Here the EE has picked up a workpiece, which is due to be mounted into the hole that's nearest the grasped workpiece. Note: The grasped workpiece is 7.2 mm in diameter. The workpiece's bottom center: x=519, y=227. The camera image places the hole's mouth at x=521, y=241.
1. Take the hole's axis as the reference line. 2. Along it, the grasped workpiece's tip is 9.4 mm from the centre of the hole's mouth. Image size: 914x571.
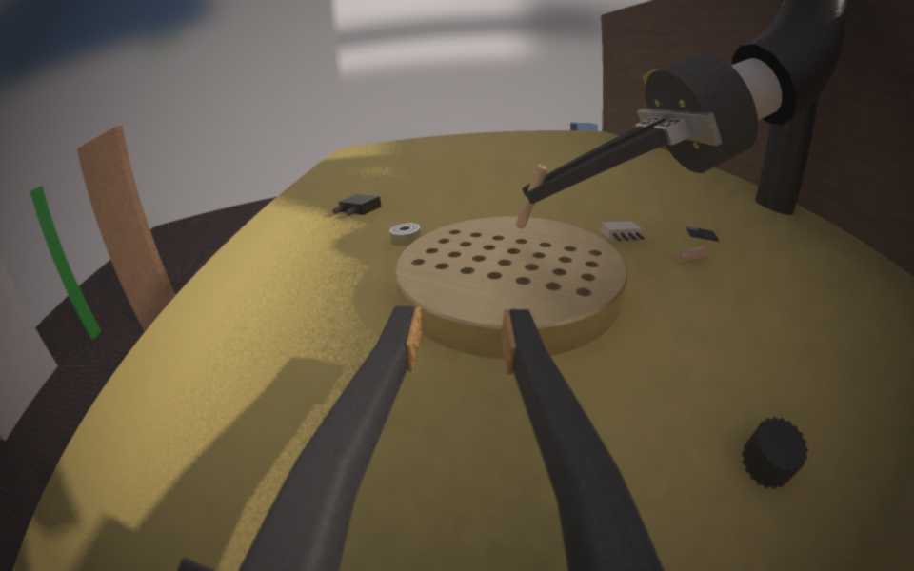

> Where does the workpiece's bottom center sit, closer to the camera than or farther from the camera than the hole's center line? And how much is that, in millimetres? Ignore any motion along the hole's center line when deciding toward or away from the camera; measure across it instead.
farther, 2.5 mm

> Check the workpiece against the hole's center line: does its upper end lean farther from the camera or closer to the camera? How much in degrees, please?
closer, 16.4 degrees

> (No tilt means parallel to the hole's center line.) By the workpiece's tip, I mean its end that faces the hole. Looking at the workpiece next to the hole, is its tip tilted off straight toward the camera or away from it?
Its tip is tilted off away from the camera.

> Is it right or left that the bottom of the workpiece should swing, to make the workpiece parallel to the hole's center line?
right

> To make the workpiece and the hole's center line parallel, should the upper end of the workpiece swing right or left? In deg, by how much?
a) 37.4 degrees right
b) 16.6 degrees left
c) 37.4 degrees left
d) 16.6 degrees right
b
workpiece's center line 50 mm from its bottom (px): x=542, y=168
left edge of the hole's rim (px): x=515, y=241
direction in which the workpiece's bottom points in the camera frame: [-0.18, 0.64, 0.75]
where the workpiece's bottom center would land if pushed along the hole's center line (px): x=519, y=239
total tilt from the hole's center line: 23.1 degrees
